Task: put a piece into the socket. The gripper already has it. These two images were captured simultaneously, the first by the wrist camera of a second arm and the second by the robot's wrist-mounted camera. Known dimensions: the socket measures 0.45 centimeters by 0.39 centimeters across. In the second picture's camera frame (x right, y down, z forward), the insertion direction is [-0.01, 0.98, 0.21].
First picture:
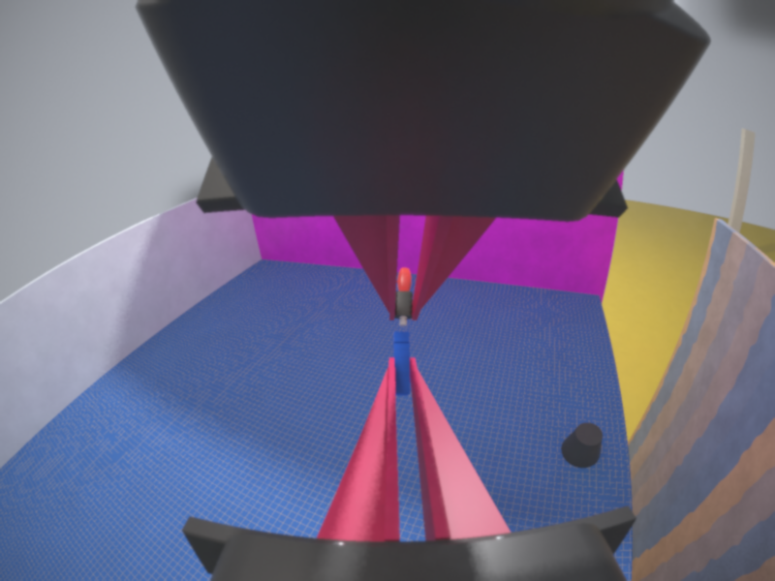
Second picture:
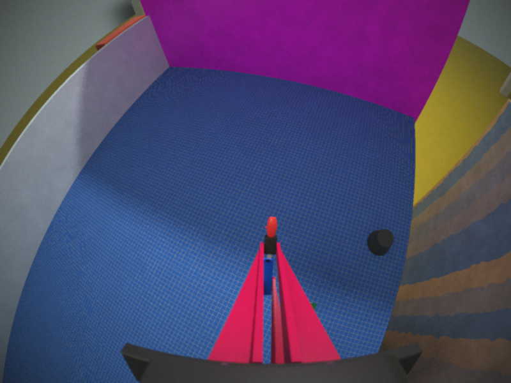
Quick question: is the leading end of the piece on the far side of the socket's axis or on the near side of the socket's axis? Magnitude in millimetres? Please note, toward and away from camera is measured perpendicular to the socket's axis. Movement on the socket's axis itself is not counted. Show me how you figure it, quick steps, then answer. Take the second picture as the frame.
The second picture: tip at (269, 257), socket at (267, 260)
The first picture: tip at (402, 325), socket at (401, 333)
Let g be the gap along the axis, d the offset away from the second picture's camera, and s the offset to the right in the second picture
s ≈ 0.8 mm
In the second picture it looks 2.0 mm out along the axis: 0.87 g + 0.49 d = 2.0
In the first picture it looks 4.1 mm out along the axis: 0.97 g - 0.25 d = 4.1
Solving: g = 3.6 mm, d = -2.3 mm
Answer: 2.3 mm to the near side

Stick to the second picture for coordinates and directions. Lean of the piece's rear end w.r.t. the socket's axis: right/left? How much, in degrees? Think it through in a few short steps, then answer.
Tip at (269, 257)
30 mm back along its center line: (272, 222)
If it were straight, that would be at (270, 222)
The difference has a component of 1.9 px right
At about 1.35 px/mm, that's 1.9 / 1.35 = 1.4 mm
Its rear end leans asin(1.4 / 30) = 3° that way, so its tip points left
Answer: 3° right
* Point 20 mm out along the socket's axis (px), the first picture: (401, 298)
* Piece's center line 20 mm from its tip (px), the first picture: (404, 291)
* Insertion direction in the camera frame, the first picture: [0.00, 0.93, -0.37]
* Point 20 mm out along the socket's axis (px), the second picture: (268, 237)
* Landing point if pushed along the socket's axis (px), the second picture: (268, 261)
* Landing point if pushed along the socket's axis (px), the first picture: (403, 331)

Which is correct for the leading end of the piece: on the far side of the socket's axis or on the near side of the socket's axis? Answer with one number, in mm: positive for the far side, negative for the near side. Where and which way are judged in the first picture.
-2.4
